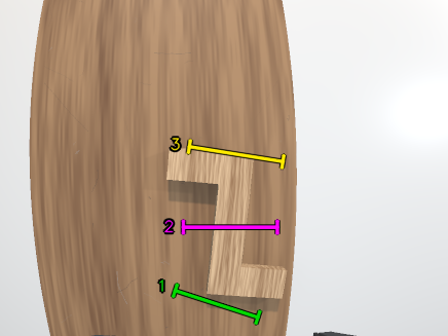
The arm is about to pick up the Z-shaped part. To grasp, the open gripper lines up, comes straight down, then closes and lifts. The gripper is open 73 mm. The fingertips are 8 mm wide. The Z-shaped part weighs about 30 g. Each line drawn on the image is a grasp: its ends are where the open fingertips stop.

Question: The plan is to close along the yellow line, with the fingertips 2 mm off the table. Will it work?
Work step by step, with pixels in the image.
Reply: Open fingertips: [189, 146] and [282, 161]
Way in: a finger hits the Z-shaped part at [187, 149].
Answer: No.
